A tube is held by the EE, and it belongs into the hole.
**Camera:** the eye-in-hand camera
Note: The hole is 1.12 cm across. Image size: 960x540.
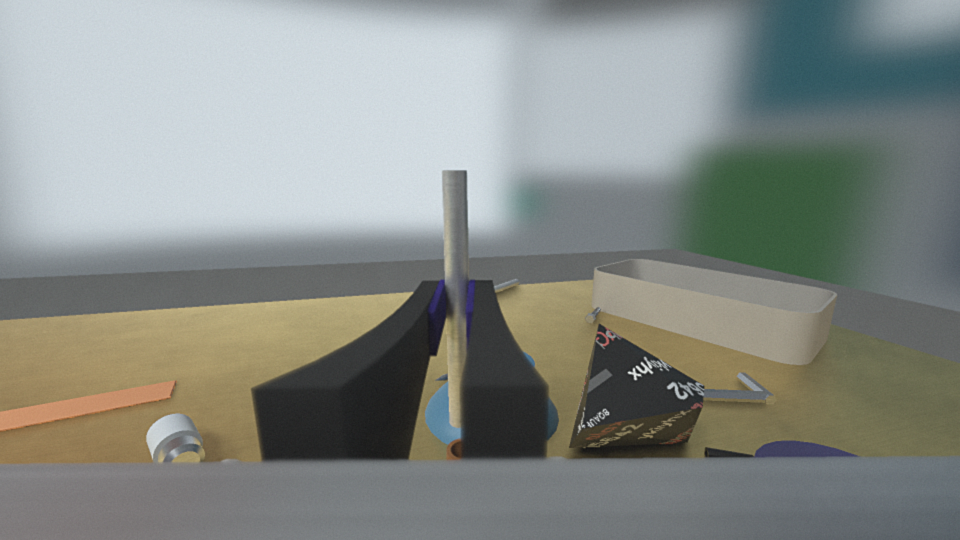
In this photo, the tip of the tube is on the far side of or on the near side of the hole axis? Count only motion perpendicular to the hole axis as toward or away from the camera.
far side
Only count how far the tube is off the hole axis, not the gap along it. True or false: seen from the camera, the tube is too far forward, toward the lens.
False
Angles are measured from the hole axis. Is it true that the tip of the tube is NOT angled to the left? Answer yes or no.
yes
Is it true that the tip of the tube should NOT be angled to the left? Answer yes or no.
no
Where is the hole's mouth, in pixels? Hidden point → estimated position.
(464, 449)
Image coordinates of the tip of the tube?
(460, 421)
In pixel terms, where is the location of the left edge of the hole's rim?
(450, 449)
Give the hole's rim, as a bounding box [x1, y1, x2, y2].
[450, 440, 477, 458]
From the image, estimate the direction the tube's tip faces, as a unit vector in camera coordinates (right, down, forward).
[0.01, 0.98, 0.22]
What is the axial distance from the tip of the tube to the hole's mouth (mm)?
11.0 mm
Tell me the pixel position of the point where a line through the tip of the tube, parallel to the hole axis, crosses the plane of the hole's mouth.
(460, 444)
